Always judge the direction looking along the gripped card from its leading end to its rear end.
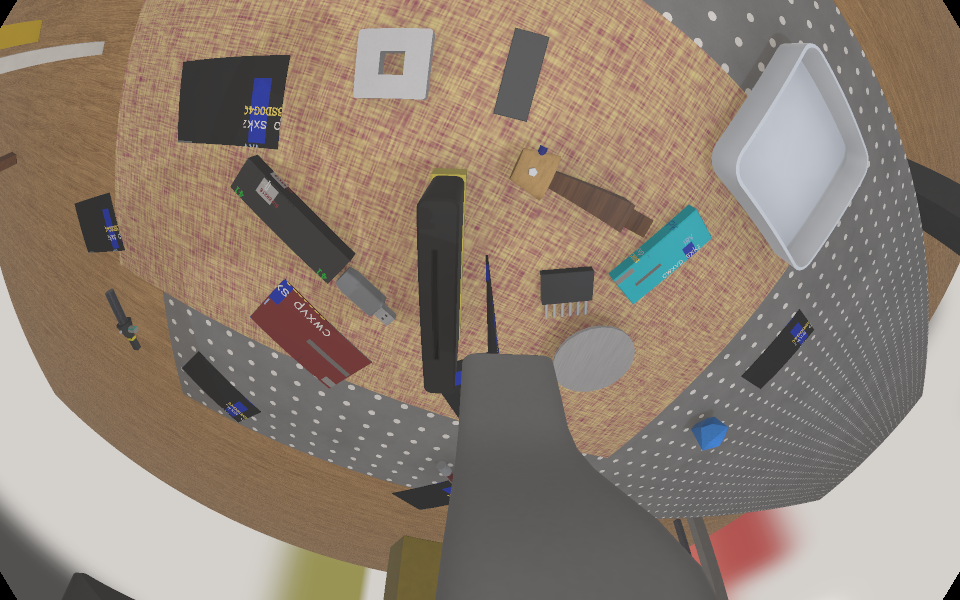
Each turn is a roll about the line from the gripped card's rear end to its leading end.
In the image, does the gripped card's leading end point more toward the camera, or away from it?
Away

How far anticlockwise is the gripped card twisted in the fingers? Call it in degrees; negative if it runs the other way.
-10
